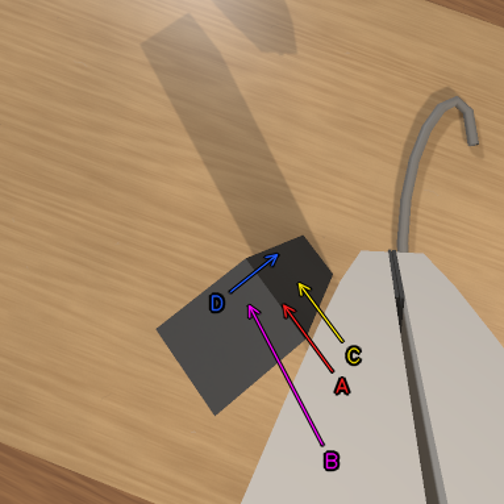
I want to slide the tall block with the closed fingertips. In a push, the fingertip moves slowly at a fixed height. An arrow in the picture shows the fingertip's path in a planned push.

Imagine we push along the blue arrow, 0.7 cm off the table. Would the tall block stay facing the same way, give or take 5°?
No.
